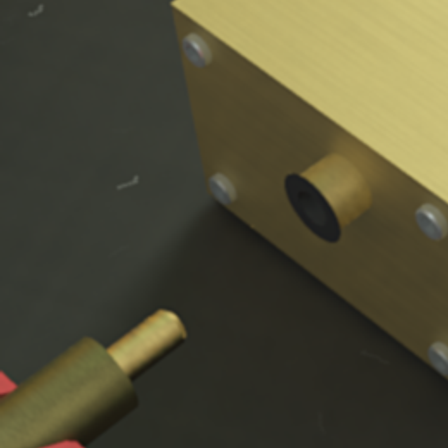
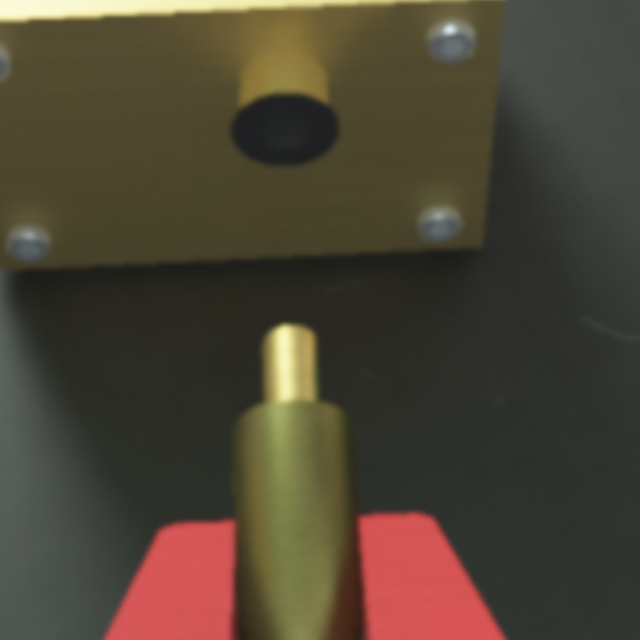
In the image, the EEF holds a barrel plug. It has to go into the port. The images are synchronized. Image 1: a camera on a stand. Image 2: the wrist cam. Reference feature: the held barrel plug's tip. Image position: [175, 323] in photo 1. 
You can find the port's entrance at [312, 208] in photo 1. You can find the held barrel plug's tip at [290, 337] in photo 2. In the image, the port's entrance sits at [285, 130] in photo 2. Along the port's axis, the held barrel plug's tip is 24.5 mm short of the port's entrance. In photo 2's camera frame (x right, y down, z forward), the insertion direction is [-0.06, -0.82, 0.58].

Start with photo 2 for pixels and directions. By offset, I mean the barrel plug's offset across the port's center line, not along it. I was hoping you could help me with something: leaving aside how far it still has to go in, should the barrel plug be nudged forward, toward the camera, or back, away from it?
forward
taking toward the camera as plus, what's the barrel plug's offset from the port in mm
-3 mm
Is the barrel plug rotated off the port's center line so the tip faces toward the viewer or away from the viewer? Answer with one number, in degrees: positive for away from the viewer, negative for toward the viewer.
-2
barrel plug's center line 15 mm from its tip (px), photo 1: [85, 391]
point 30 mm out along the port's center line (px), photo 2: [297, 362]
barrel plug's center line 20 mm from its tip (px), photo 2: [296, 514]
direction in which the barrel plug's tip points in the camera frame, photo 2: [-0.05, -0.83, 0.55]
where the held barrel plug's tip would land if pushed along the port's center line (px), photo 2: [280, 152]
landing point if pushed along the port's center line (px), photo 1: [312, 222]
